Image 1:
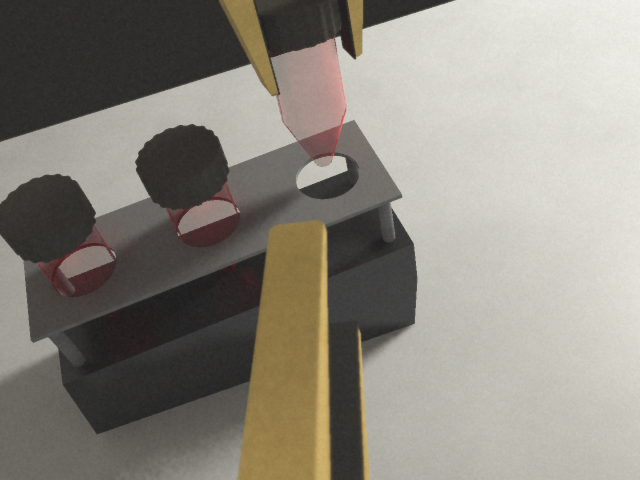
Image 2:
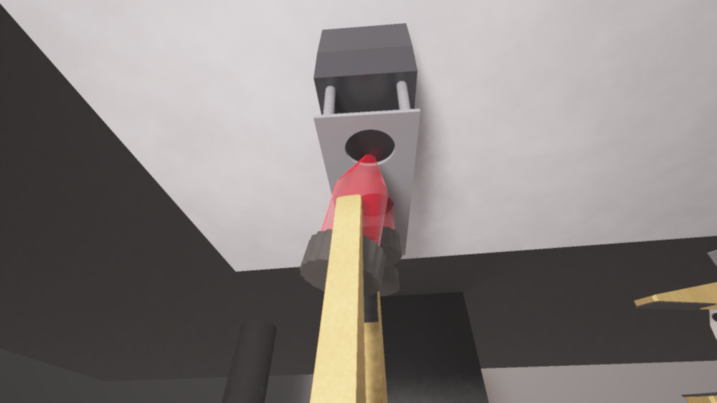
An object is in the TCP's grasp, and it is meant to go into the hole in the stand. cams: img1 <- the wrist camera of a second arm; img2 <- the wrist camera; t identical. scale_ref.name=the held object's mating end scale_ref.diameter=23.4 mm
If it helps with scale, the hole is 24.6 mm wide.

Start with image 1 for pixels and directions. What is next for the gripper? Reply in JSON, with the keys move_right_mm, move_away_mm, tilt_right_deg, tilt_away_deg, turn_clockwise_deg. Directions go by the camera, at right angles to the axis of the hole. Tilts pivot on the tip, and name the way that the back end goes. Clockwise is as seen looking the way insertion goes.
{"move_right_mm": 0.2, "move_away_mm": -0.2, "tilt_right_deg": -1, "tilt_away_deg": -12, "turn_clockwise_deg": 0}
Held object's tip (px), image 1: (324, 162)
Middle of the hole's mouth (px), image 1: (327, 175)
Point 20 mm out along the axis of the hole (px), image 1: (318, 136)
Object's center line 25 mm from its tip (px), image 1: (311, 102)
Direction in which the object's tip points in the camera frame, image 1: [0.17, 0.77, 0.62]
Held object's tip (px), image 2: (369, 159)
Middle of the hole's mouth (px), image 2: (369, 148)
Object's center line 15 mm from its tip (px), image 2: (364, 182)
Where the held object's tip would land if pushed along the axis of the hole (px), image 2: (369, 149)
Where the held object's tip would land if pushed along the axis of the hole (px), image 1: (326, 174)
